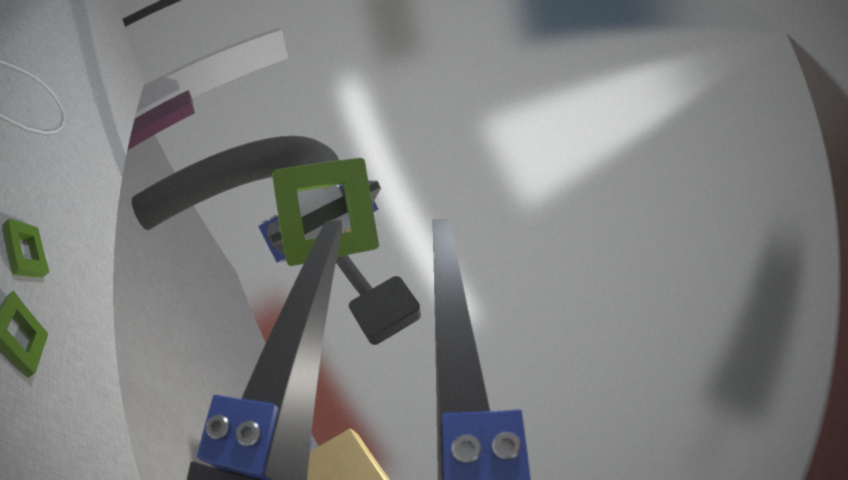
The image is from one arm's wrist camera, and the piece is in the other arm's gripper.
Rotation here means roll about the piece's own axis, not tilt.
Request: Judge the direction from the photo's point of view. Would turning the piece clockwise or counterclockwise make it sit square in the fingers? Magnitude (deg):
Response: counterclockwise, 17°
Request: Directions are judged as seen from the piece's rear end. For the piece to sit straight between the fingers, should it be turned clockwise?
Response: yes
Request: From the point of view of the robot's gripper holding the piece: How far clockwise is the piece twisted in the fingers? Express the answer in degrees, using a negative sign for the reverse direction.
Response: -17
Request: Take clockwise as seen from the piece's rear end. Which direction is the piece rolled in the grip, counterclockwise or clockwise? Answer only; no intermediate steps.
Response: counterclockwise
